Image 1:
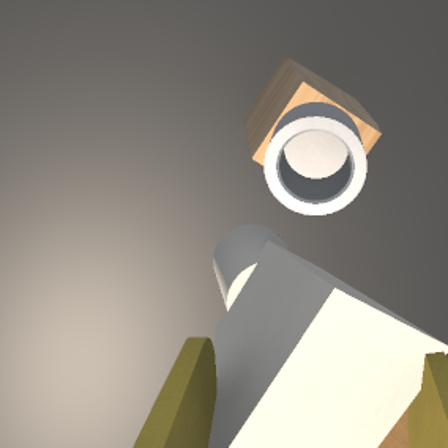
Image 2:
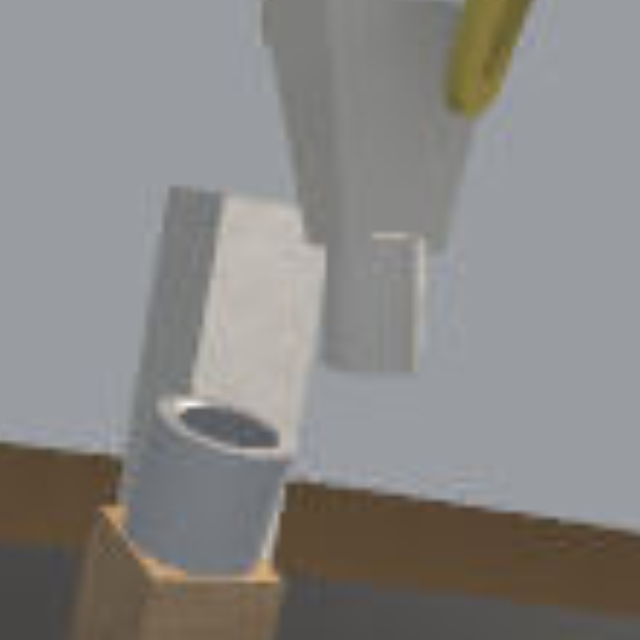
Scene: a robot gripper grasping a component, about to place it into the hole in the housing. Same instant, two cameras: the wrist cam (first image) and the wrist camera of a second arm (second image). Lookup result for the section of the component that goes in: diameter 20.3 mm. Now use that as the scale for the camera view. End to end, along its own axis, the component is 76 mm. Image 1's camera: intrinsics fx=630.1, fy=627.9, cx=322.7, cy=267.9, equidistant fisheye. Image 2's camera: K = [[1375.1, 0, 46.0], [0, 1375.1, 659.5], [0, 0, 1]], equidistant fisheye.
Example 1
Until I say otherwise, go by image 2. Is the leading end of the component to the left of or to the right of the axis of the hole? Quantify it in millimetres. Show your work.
Tip at (370, 366), hole at (227, 424)
Gap along the axis ≈ 17.5 mm
Pushed straight in, it lands at (344, 442)
Its miss has a component of 117.2 px to the right
Scale that way ≈ 4.84 px/mm
Offset = 117.2 / 4.84 = 24.2 mm
Answer: 24.2 mm right
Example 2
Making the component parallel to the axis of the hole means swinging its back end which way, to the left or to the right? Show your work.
Tip at (370, 366)
50 mm back along its center line: (379, 124)
If it were straight, that would be at (444, 138)
The difference has a component of 65.8 px to the left
At about 5.07 px/mm, that's 65.8 / 5.07 = 13.0 mm
Its back end leans asin(13.0 / 50) = 15° that way, so its tip points to the right
Answer: right
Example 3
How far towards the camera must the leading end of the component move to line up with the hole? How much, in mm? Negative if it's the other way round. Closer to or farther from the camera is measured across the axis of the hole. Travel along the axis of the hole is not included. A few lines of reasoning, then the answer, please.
Image 2: tip at (370, 366), hole at (227, 424)
Image 1: tip at (249, 257), hole at (315, 167)
Let g be the gap along the axis, d the offset away from image 2's camera, and s the offset to the right in image 2
s ≈ 24.2 mm
In image 2 it looks 20.4 mm out along the axis: 0.94 g + 0.33 d - 0.02 s = 20.4
In image 1 it looks 25.4 mm out along the axis: 0.25 g + 0.88 d + 0.39 s = 25.4
Solving: g = 17.6 mm, d = 13.1 mm
Answer: 13.1
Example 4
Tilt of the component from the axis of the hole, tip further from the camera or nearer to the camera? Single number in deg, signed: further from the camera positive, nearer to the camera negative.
-5
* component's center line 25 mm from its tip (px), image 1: (267, 295)
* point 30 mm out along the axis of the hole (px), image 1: (314, 198)
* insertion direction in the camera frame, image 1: [0.00, -0.40, 0.91]
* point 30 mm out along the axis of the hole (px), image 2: (268, 287)
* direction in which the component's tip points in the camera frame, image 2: [0.01, 0.92, 0.39]
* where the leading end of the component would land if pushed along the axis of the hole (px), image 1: (255, 235)
